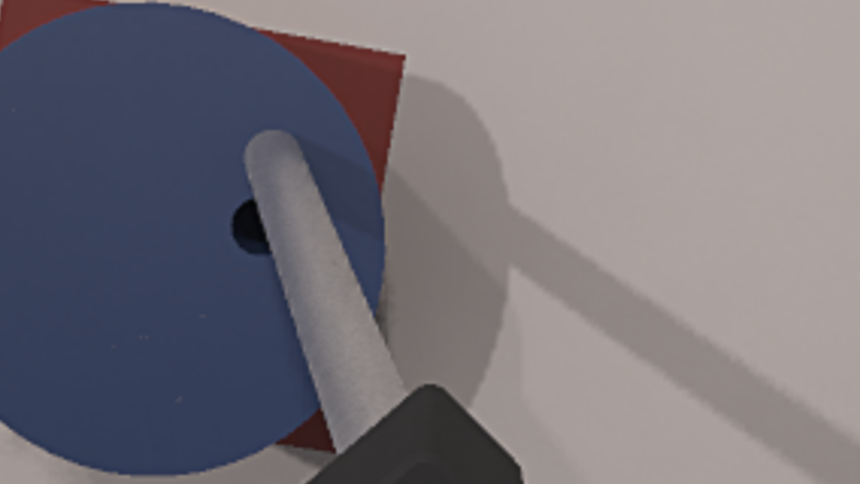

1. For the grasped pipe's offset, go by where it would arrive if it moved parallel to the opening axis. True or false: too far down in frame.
False

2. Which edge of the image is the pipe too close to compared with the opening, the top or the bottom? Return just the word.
top

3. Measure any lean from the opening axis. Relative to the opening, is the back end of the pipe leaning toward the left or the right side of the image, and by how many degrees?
Toward the right side, 7.6 degrees

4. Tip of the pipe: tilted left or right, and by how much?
Left by 7.6°

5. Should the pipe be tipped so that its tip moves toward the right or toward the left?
Its tip should move toward the right.

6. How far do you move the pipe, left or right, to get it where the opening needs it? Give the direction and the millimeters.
2 mm left

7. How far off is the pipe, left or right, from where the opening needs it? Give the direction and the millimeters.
2 mm right

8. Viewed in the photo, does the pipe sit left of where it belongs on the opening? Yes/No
No

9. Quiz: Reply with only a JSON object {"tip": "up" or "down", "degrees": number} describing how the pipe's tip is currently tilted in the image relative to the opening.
{"tip": "up", "degrees": 16.6}

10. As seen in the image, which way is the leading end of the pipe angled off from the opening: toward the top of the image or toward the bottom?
top

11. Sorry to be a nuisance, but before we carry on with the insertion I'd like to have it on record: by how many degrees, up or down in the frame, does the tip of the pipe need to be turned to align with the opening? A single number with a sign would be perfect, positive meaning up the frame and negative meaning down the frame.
-16.6°
